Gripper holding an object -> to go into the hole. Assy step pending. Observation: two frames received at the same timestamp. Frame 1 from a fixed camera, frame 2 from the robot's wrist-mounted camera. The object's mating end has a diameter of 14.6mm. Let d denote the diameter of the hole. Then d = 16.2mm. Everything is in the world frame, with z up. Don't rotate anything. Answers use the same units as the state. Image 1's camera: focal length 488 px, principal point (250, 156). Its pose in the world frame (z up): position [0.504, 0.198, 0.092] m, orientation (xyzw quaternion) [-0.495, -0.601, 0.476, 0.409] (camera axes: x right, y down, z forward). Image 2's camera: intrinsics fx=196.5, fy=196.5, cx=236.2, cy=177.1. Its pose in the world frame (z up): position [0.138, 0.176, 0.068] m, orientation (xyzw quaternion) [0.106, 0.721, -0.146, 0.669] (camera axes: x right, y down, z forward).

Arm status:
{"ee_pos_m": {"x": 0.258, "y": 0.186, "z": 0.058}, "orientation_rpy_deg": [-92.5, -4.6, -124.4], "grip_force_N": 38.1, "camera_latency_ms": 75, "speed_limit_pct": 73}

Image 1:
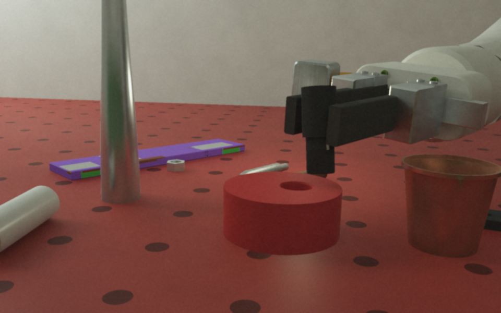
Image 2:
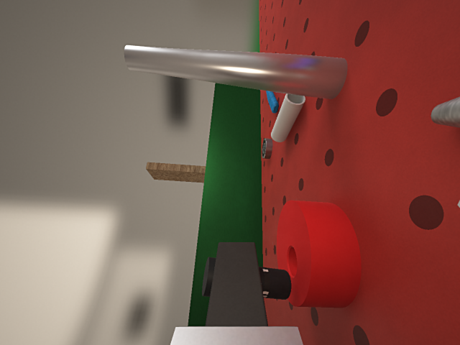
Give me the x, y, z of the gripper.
{"x": 0.258, "y": 0.186, "z": 0.058}
